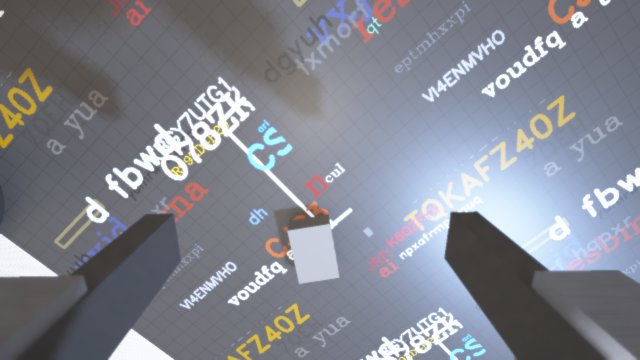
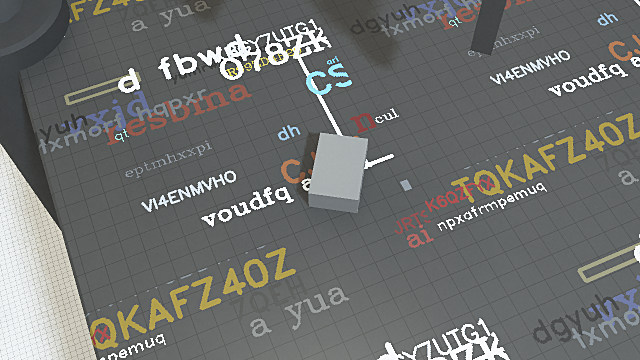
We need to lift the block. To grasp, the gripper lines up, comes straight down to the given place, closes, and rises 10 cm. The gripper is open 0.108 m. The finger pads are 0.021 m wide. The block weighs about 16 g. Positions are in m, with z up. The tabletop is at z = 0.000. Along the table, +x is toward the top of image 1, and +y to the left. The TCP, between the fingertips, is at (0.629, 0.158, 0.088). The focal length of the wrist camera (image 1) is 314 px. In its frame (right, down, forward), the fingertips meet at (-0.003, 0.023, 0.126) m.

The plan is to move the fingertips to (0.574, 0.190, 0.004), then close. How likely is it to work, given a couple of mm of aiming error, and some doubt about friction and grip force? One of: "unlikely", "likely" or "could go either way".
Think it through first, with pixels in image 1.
Open fingertips: (192, 250) and (345, 248)
Their height above the table: 0.004 m
Way in: clear.
The fingers overlap it by 0.012 m from their tips.
Width at the pads: 0.027 m
Once gripped, the pads press on it head-on.
Weight: about 16 g
Center of mass: (314, 249), 0.002 m horizontally from the middle of where it's gripped
The pads can hold that.
Answer: likely
